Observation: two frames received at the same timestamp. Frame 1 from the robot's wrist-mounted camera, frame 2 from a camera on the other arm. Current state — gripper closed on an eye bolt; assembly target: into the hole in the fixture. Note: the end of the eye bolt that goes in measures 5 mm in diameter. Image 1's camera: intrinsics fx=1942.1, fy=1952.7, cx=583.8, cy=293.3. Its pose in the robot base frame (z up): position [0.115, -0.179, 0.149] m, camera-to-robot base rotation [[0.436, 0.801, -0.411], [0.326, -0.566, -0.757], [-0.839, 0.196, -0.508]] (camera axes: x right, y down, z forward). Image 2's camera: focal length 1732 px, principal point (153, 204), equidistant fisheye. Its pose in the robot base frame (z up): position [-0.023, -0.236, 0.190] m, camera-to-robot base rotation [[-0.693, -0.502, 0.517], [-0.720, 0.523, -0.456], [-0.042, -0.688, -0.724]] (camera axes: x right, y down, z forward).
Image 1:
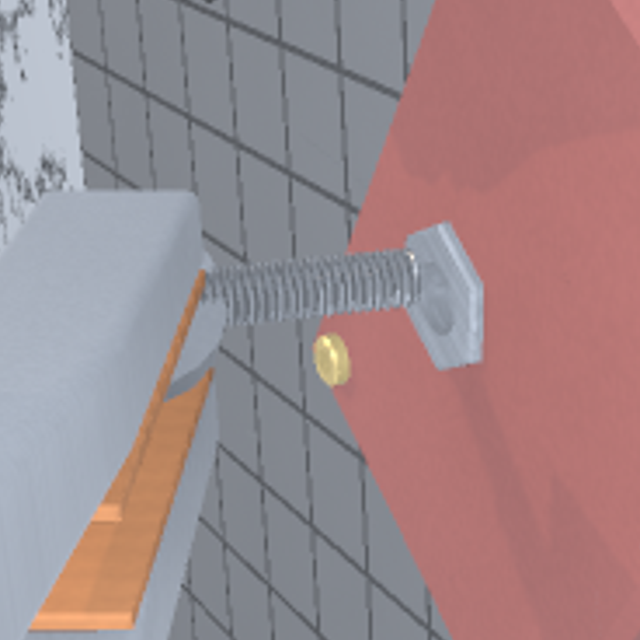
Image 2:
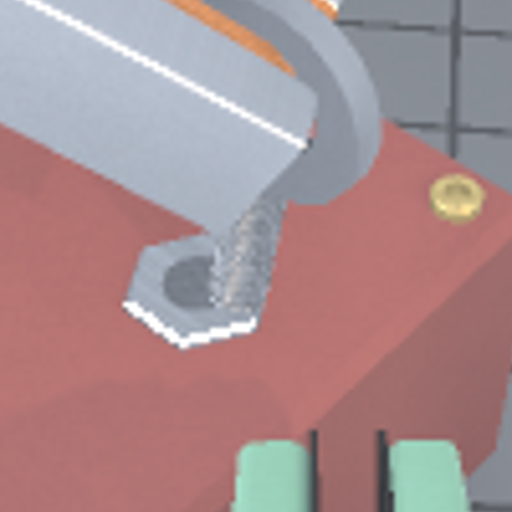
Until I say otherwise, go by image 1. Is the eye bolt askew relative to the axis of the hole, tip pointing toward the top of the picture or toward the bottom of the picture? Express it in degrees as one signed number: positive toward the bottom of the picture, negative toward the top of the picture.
5.9
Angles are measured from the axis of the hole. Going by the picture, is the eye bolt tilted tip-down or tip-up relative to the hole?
tip-down
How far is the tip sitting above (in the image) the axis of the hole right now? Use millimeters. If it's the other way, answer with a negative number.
2.2
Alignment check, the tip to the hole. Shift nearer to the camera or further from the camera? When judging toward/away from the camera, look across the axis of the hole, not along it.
nearer
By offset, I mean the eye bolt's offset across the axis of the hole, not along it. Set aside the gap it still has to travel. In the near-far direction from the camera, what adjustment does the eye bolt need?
Move it nearer the camera.
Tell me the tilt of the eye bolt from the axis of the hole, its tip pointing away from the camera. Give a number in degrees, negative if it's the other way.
-5.7
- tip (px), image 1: (410, 277)
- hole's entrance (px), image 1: (436, 298)
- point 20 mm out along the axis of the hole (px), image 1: (202, 351)
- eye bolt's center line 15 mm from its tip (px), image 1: (230, 296)
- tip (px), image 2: (236, 291)
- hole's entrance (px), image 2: (198, 283)
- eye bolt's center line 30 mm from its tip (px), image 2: (286, 37)
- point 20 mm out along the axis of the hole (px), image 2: (192, 109)
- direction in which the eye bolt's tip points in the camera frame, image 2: [-0.08, 0.63, 0.77]
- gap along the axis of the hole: 0.5 mm
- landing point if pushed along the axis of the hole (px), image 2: (236, 295)
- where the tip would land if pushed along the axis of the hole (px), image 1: (415, 276)
